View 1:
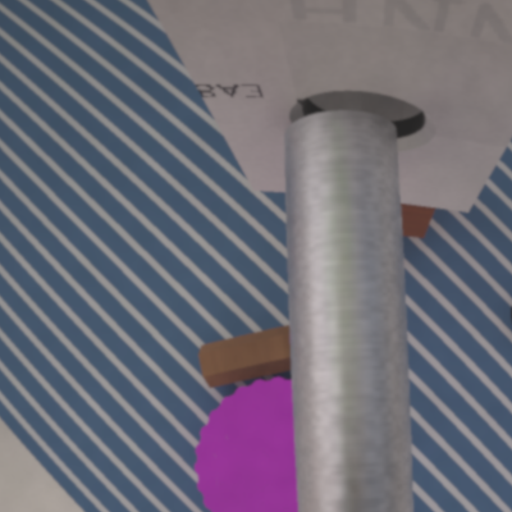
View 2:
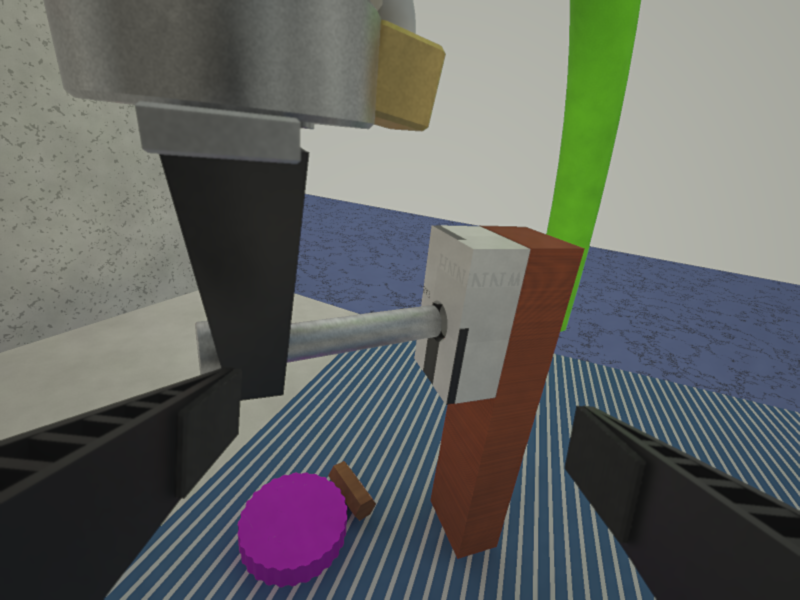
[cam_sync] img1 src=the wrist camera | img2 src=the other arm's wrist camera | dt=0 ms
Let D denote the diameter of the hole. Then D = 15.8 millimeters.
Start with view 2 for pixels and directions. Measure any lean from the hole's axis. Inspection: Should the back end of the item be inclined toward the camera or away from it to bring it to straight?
The back end should be inclined 8° away from the camera.
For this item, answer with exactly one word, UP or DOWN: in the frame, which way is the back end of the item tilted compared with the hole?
DOWN
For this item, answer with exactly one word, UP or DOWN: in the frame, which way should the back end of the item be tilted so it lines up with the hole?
UP
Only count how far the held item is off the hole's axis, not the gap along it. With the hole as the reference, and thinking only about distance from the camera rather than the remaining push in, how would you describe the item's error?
Further from the camera than the target
